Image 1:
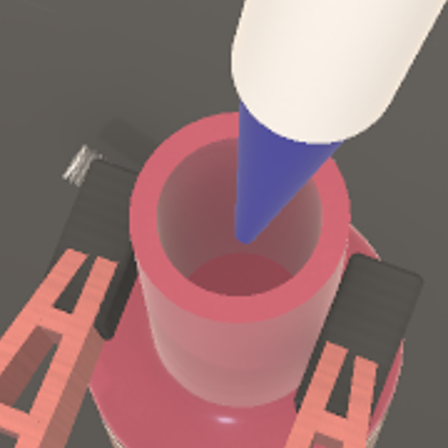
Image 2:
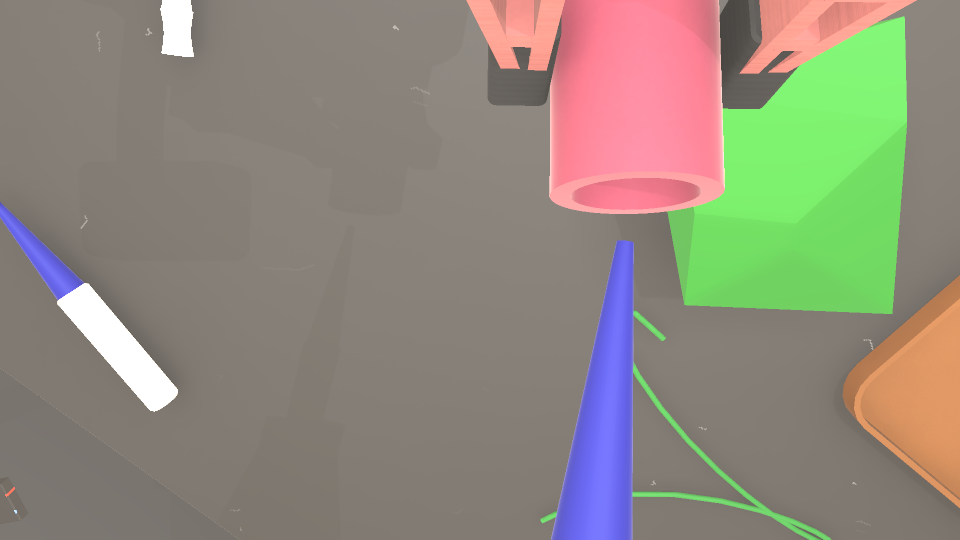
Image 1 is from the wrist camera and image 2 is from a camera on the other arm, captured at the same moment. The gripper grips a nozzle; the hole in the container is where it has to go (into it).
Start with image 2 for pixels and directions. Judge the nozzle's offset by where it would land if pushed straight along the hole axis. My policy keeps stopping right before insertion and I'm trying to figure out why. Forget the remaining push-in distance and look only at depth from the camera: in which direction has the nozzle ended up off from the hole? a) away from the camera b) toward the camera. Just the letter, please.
b
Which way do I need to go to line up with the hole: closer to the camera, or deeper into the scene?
Deeper into the scene.
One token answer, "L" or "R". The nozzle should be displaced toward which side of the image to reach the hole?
R
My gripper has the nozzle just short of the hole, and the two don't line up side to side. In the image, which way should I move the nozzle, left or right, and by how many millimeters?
Right, 1 mm
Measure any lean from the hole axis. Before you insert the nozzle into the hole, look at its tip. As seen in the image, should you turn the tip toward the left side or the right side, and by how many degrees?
The left side, 7 degrees
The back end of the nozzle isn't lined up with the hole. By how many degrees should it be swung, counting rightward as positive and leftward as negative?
+7°
